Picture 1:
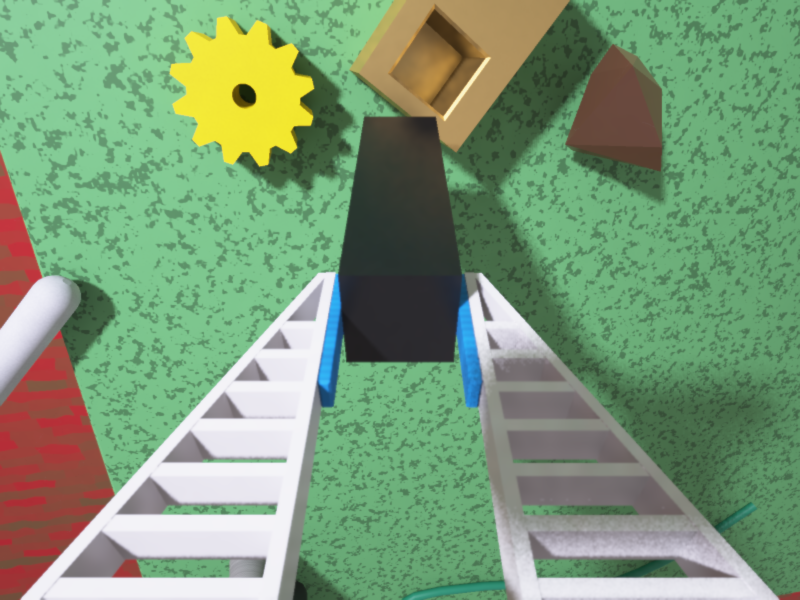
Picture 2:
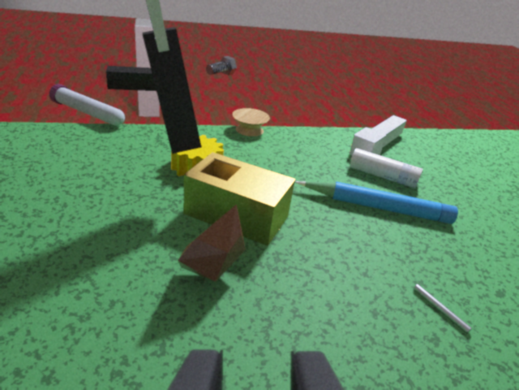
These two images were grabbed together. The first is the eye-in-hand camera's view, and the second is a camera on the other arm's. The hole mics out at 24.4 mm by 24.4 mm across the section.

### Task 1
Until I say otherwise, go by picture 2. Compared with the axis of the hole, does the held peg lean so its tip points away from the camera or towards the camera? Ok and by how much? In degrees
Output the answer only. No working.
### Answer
towards, 8°
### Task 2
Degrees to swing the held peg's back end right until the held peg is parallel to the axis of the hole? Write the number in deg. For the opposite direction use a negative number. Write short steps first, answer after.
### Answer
Tip at (185, 146)
50 mm back along its center line: (171, 84)
If it were straight, that would be at (186, 86)
The difference has a component of 16.2 px left
At about 1.35 px/mm, that's 16.2 / 1.35 = 12.0 mm
Its back end leans asin(12.0 / 50) = 14° that way, so its tip points right
Answer: +14
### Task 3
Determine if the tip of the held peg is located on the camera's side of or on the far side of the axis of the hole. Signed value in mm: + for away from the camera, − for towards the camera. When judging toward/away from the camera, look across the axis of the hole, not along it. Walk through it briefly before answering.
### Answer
Picture 2: tip at (185, 146), hole at (220, 169)
Picture 1: tip at (400, 151), hole at (439, 65)
Let g be the gap along the axis, d the offset away from picture 2's camera, and s the offset to the right in picture 2
s ≈ -28.7 mm
In picture 2 it looks 16.3 mm out along the axis: 0.86 g + 0.51 d + 0.02 s = 16.3
In picture 1 it looks -10.7 mm out along the axis: 0.25 g - 0.97 d + 0.06 s = -10.7
Solving: g = 12.3 mm, d = 12.4 mm
Answer: +12.4
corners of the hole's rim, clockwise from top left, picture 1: (435, 8), (487, 57), (444, 117), (391, 72)
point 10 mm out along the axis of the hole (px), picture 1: (447, 65)
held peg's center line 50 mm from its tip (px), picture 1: (400, 225)
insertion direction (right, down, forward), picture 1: [-0.18, -0.44, 0.88]
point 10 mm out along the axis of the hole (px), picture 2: (221, 158)
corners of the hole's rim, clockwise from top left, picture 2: (199, 171), (214, 158), (240, 167), (226, 180)
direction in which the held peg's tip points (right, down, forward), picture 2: [0.14, 0.88, 0.45]
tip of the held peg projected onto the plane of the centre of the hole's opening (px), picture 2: (185, 159)
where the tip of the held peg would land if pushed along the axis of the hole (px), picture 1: (393, 145)
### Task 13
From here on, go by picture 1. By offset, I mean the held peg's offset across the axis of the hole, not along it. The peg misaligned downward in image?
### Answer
Yes
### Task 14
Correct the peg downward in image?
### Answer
No
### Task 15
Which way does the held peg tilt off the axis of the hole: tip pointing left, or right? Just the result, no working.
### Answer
right
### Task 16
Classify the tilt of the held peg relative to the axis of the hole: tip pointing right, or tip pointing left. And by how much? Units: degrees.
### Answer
right, 10°
